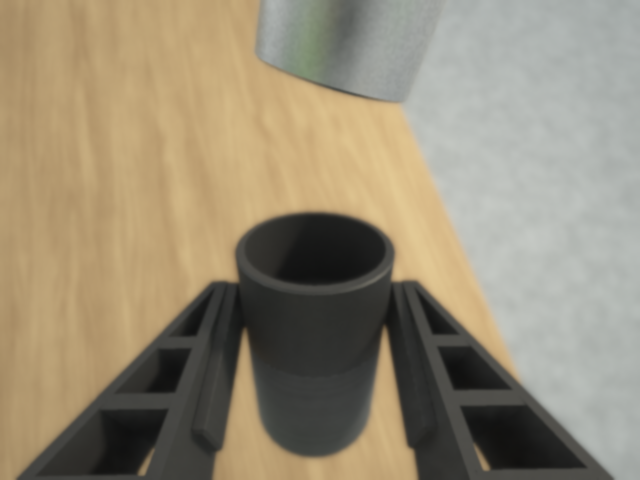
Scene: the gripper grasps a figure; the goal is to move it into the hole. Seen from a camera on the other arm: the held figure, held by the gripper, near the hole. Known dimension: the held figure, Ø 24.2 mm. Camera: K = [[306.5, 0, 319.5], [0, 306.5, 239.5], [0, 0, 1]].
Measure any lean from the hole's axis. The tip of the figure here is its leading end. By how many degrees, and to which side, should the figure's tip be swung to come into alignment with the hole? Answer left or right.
14 degrees, right
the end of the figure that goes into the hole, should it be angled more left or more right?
right
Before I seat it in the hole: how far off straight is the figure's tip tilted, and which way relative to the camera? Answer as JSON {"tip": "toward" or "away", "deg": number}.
{"tip": "away", "deg": 6}
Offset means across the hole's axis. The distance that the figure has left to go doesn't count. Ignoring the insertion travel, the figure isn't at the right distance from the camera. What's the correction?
Move it farther from the camera.
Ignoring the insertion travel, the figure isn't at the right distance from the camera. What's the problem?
It's too close to the camera.
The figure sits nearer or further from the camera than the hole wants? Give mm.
Nearer, 2 mm.
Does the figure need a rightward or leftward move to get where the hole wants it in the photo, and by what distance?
Leftward, 3 mm
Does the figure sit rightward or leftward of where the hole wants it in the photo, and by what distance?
Rightward, 3 mm
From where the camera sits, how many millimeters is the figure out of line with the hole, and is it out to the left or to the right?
3 mm, to the right
